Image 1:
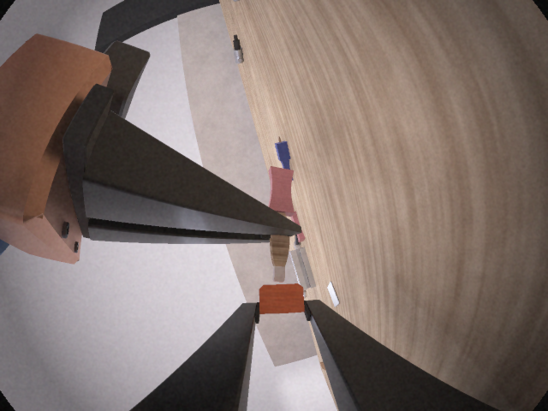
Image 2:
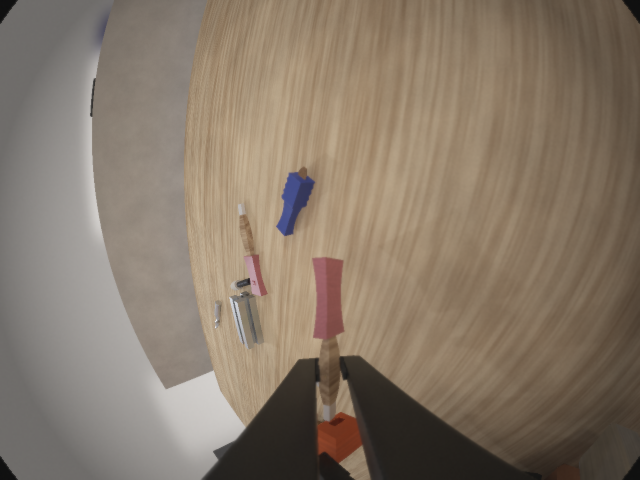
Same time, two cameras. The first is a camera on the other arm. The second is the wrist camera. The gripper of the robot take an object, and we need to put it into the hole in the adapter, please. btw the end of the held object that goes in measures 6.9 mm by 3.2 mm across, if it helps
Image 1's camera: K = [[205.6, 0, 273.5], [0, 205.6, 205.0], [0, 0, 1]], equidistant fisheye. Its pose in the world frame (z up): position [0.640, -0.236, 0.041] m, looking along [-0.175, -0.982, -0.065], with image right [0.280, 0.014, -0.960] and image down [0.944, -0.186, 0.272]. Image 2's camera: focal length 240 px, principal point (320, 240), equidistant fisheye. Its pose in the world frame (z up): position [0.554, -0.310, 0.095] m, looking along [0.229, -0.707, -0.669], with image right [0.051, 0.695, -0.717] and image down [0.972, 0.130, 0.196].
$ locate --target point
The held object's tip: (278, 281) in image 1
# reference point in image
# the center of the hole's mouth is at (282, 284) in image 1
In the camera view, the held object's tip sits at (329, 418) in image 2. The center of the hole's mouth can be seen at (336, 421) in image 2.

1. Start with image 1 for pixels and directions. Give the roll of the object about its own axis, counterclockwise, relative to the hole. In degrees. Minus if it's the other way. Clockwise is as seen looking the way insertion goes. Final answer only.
15
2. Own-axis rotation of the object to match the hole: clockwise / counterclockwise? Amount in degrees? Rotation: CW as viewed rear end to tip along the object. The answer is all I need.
15° clockwise
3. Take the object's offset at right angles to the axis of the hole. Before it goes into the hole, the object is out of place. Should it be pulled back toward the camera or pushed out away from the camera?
Pulled back
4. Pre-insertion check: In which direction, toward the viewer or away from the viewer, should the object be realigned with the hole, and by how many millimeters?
Toward the viewer, 2.6 mm
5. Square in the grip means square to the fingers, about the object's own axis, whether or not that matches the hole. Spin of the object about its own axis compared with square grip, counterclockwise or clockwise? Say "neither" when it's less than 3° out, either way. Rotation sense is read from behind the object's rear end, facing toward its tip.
Clockwise
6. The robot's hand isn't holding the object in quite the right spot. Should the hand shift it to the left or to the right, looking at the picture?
It should shift it to the right.
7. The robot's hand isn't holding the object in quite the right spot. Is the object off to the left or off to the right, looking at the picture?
It's off to the left.
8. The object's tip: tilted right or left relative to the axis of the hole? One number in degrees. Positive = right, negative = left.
-4
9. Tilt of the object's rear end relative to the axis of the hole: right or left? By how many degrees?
4° right
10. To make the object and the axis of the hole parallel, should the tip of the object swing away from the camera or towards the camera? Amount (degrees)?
2° away
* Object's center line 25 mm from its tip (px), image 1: (279, 243)
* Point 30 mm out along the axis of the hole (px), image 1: (280, 237)
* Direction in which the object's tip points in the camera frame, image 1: [-0.03, 0.90, -0.43]
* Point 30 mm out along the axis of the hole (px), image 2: (336, 372)
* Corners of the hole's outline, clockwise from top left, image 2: (328, 422), (338, 416), (344, 419), (334, 426)
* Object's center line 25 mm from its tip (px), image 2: (329, 376)
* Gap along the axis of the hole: 2.0 mm
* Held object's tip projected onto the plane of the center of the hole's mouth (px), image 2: (329, 421)
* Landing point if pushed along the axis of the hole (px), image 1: (278, 284)
